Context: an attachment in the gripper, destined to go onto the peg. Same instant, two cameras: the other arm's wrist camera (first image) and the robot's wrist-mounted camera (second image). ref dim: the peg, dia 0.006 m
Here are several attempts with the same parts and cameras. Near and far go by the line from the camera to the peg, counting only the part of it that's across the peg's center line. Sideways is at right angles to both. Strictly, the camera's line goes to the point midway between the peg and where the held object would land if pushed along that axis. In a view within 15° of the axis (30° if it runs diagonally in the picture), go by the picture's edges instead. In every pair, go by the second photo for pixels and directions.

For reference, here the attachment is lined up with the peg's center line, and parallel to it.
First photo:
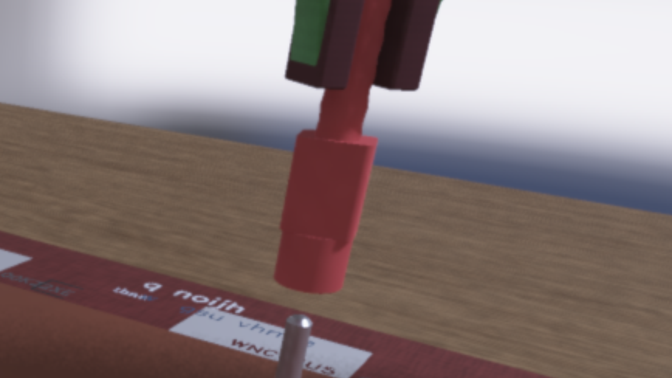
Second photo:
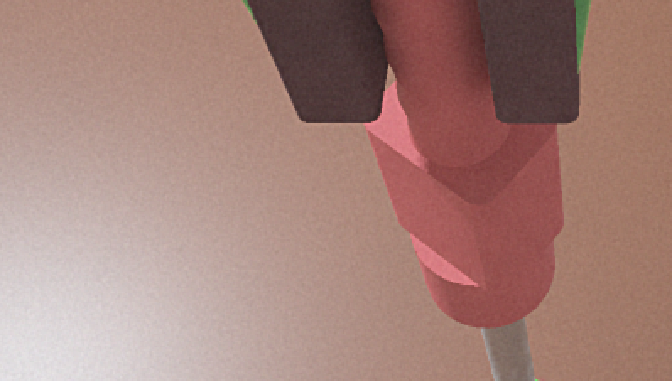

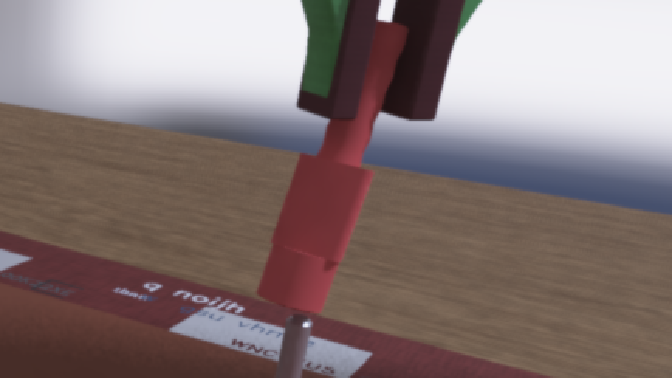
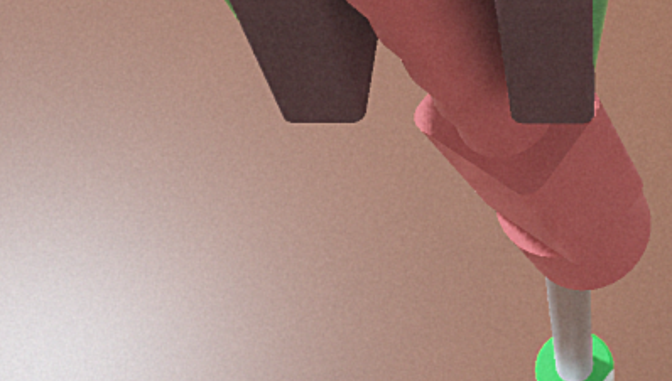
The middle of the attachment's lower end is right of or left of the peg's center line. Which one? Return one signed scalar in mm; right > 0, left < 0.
+3
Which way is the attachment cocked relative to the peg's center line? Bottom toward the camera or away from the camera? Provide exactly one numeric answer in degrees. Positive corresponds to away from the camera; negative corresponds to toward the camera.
+5
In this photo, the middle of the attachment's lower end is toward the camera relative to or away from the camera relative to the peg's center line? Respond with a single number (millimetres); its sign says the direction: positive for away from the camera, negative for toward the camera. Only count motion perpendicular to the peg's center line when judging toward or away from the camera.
-2
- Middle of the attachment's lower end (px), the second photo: [588, 227]

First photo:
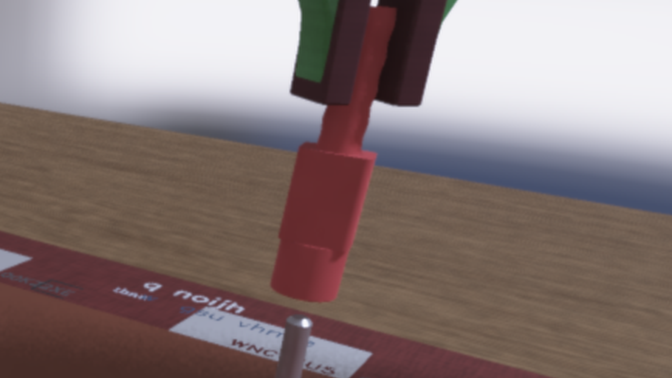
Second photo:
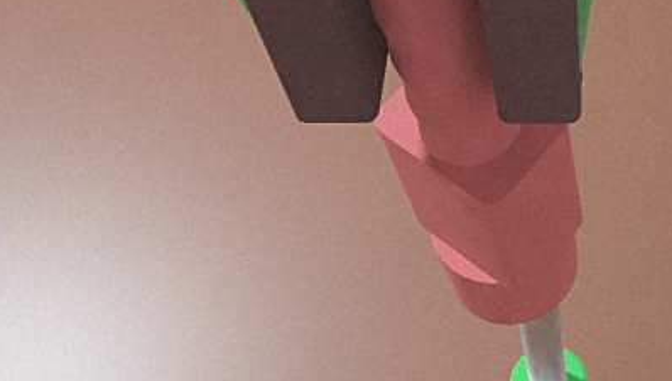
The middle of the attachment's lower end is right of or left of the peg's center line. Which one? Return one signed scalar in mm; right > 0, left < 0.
-2
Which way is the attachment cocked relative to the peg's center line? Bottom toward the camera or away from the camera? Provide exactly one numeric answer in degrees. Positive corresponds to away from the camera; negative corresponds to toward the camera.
0
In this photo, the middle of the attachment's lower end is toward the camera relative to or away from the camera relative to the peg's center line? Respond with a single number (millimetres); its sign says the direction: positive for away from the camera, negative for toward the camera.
-3
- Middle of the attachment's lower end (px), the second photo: [513, 262]

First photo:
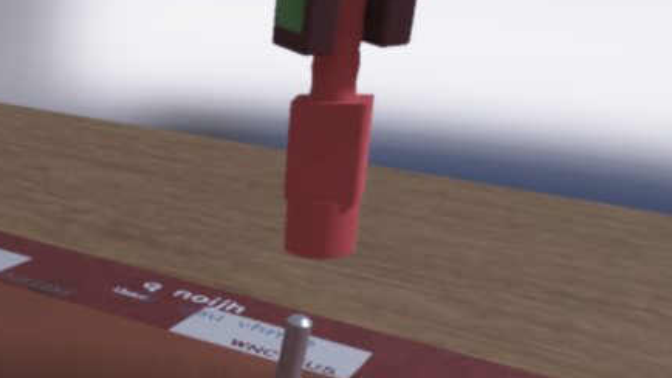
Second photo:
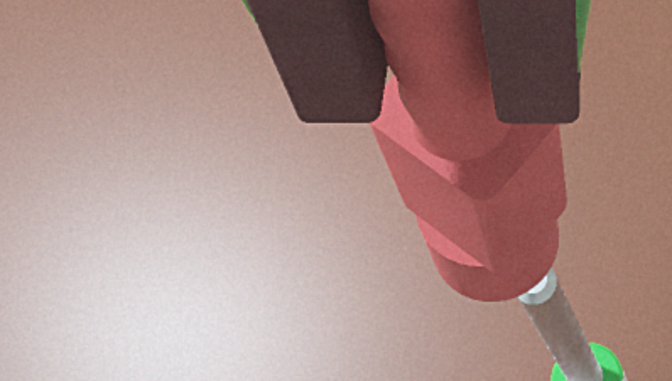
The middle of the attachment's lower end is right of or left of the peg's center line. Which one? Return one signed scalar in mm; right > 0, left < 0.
-2
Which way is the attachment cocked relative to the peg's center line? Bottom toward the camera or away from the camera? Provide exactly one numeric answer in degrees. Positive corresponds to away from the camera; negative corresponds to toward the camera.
+4
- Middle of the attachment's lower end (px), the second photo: [495, 239]
